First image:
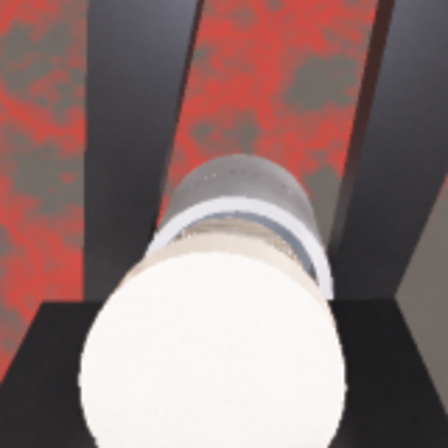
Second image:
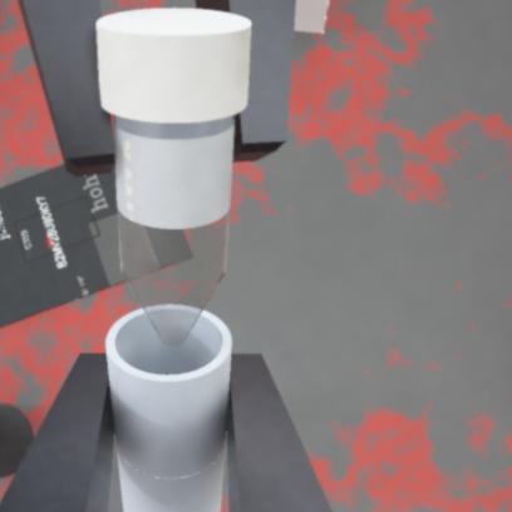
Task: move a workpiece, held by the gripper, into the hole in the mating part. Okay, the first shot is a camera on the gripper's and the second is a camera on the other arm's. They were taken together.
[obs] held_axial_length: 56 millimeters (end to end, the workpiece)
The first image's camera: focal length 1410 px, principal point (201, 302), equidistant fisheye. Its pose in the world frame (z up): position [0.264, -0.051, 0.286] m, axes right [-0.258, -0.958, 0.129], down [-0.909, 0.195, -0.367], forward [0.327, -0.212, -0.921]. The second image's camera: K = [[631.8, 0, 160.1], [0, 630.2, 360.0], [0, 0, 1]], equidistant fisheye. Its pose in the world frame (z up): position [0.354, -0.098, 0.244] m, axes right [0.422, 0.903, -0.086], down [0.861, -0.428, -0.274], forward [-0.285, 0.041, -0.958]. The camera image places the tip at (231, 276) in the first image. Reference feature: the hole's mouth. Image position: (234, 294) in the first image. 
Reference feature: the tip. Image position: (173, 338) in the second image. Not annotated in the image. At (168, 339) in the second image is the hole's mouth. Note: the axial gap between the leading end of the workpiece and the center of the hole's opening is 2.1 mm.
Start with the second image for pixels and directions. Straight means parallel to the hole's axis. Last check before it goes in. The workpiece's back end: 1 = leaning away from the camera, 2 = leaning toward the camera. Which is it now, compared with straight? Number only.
2
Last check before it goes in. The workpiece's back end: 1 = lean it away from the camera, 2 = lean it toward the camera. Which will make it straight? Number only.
1
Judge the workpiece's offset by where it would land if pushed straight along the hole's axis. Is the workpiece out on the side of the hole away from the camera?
No
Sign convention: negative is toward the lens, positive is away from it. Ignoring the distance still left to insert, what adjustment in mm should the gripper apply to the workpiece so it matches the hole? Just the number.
2
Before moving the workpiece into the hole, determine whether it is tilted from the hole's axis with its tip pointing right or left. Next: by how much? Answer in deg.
Left, 1°
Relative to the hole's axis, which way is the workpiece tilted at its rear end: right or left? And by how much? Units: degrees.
Right, 1°
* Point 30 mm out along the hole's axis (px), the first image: (230, 354)
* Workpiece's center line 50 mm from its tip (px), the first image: (215, 368)
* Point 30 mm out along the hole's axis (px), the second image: (165, 190)
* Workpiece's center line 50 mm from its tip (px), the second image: (173, 59)
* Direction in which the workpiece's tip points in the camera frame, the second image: [0.01, 0.75, 0.66]
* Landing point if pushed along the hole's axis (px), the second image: (173, 348)
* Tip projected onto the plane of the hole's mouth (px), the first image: (232, 273)
